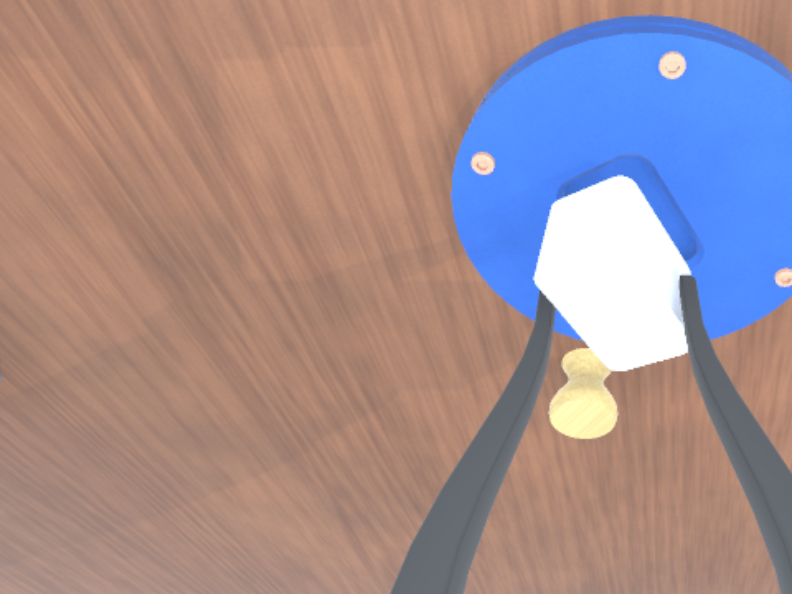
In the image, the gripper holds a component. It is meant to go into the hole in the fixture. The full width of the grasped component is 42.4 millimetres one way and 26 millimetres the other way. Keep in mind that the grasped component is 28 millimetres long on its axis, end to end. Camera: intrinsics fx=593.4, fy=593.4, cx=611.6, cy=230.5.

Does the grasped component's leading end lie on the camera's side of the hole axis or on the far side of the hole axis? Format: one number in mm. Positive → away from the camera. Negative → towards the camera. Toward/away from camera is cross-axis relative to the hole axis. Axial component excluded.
-5.9

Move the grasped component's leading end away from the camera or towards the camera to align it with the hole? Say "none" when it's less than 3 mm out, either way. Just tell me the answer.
away

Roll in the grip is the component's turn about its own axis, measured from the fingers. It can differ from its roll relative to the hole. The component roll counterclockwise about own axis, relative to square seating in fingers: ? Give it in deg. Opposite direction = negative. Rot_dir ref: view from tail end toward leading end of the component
28

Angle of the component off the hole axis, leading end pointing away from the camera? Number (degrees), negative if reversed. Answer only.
-1

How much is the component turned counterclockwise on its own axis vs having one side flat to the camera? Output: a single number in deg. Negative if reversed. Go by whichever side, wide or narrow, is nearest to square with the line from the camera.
32

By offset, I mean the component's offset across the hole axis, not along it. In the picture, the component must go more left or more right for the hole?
More right
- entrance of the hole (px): [632, 226]
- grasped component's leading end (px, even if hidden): [622, 241]
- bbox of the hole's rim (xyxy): [555, 153, 704, 288]
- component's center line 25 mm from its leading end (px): [617, 305]
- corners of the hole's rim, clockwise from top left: [555, 192], [638, 153], [704, 258], [627, 288]
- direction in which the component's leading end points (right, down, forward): [0.07, -0.64, 0.77]
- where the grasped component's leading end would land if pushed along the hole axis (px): [623, 211]
